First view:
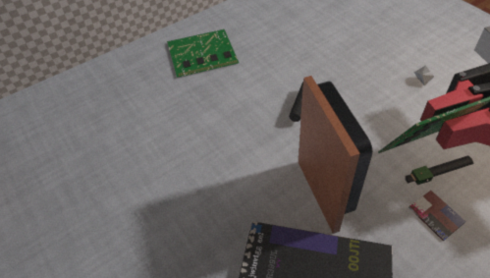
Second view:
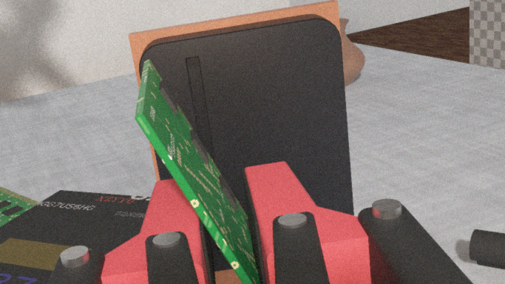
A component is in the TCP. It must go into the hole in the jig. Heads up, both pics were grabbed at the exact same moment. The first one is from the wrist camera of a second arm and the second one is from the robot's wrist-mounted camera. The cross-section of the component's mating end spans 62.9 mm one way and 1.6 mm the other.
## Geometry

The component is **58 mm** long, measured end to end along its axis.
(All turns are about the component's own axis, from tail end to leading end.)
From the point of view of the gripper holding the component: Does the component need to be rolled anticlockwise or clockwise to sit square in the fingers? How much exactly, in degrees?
Clockwise, 22 degrees
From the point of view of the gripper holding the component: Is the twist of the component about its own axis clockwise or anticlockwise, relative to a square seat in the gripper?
Anticlockwise
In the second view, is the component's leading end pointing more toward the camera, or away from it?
Away
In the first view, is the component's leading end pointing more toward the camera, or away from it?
Toward
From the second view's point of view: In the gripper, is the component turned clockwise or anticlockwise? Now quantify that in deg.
Anticlockwise, 22 degrees
